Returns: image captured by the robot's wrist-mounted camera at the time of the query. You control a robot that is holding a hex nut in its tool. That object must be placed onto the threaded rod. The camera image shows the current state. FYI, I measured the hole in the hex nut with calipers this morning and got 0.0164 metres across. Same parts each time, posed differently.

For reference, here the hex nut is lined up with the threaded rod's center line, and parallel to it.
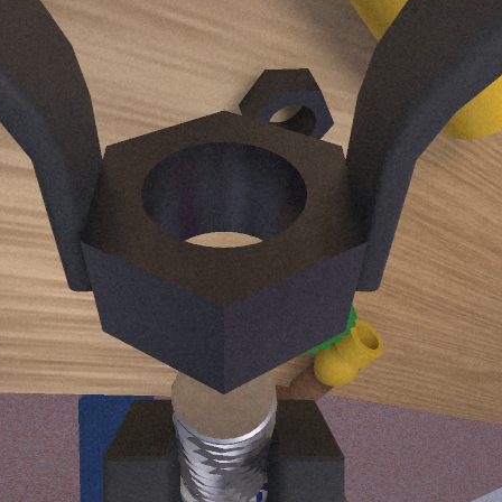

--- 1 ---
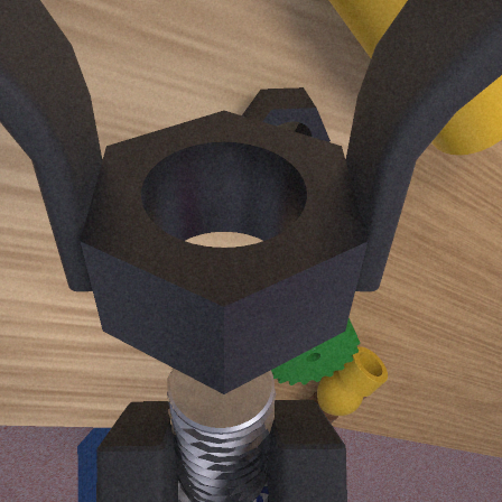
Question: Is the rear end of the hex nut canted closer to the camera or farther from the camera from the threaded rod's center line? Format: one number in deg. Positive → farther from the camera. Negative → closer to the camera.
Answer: -4
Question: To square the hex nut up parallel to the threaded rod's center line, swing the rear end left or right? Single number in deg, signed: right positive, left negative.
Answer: 0
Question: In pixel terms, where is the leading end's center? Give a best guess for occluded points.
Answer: (224, 280)
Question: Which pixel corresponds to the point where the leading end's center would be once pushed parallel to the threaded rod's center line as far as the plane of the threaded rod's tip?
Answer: (225, 391)
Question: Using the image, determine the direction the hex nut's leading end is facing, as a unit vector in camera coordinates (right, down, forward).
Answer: [0.00, 0.73, 0.68]

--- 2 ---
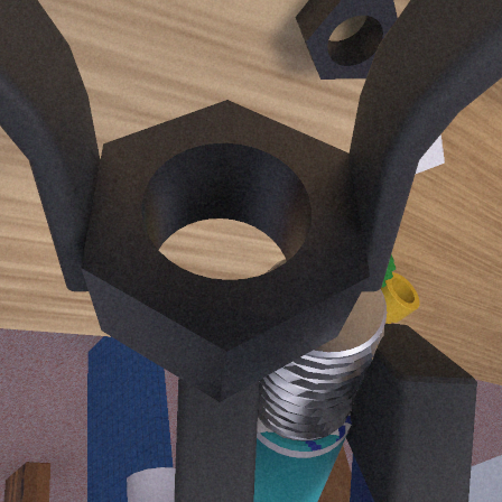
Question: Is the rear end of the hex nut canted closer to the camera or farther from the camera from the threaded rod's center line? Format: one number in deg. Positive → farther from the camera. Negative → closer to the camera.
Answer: -8
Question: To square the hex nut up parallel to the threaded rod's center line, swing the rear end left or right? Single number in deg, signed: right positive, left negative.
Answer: -3
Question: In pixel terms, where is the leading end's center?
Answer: (220, 275)
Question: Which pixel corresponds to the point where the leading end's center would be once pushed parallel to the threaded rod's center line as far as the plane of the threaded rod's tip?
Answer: (220, 291)
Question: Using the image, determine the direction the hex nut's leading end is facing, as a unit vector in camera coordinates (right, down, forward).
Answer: [-0.05, 0.57, 0.82]

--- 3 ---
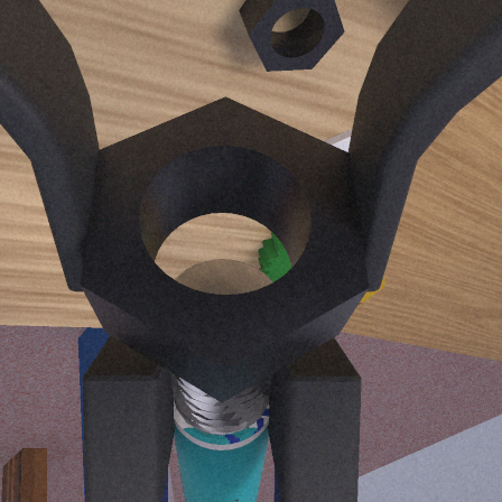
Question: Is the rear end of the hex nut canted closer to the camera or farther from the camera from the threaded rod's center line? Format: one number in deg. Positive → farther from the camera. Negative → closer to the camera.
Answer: -12
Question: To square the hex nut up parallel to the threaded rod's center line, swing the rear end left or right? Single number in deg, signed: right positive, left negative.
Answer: -1
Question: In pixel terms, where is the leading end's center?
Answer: (222, 273)
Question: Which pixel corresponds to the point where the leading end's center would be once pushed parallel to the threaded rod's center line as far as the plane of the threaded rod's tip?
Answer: (222, 305)
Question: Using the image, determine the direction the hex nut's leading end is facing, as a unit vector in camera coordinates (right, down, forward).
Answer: [-0.02, 0.49, 0.87]

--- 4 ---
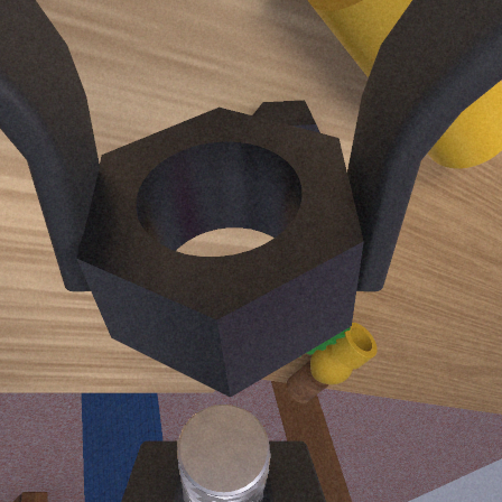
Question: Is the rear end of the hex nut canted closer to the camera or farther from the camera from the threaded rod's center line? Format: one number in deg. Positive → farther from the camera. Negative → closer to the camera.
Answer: -1
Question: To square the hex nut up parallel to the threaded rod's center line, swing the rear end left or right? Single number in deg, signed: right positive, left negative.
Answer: 5
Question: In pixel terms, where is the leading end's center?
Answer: (229, 278)
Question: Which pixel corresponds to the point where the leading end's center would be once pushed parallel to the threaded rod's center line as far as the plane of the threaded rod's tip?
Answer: (227, 433)
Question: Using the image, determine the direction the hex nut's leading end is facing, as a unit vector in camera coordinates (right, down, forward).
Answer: [0.09, 0.69, 0.72]

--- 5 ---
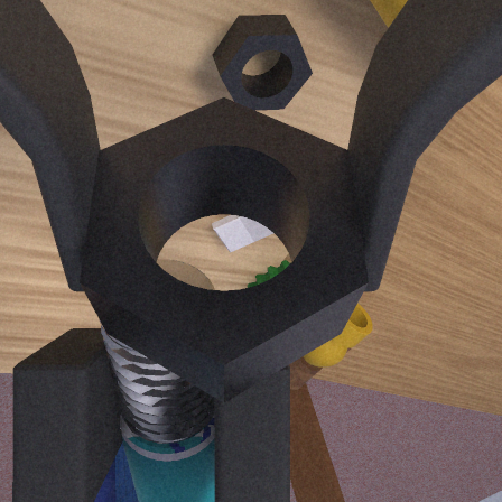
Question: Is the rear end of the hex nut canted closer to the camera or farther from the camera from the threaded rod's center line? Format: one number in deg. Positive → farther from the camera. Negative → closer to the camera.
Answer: -17
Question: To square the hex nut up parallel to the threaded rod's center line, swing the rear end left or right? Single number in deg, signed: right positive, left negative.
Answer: 2
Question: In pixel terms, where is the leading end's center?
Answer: (224, 273)
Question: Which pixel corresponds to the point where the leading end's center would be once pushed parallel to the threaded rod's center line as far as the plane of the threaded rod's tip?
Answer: (224, 313)
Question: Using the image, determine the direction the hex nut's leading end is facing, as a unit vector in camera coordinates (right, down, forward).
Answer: [0.00, 0.51, 0.86]

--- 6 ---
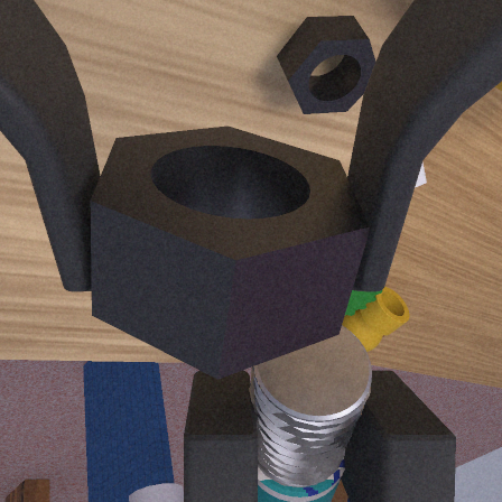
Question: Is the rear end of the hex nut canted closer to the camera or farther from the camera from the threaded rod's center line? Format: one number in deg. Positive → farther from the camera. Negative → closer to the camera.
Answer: 16
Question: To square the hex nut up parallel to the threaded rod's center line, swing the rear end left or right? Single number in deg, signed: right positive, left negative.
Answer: -4
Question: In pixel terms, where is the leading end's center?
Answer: (216, 284)
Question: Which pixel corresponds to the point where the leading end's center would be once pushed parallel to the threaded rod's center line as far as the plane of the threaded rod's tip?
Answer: (217, 347)
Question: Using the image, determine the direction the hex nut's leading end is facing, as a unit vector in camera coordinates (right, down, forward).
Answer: [-0.11, 0.85, 0.51]

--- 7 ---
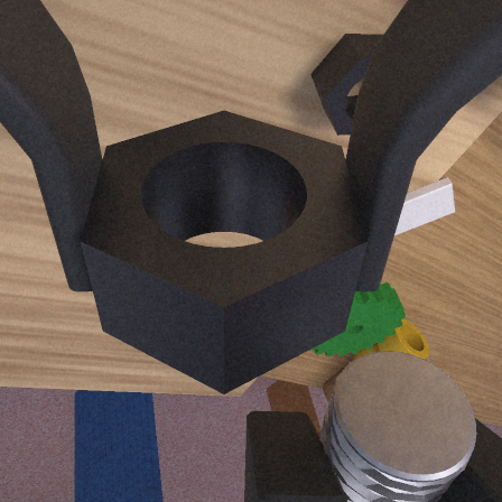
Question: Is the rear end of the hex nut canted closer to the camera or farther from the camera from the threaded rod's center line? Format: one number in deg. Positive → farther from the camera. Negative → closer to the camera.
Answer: 0
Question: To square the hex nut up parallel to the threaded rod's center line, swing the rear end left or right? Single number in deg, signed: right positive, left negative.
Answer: 1
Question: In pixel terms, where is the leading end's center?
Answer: (224, 280)
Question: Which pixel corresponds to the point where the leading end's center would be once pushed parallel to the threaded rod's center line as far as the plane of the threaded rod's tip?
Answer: (222, 319)
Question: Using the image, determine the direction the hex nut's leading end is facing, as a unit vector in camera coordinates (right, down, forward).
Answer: [0.00, 0.73, 0.68]
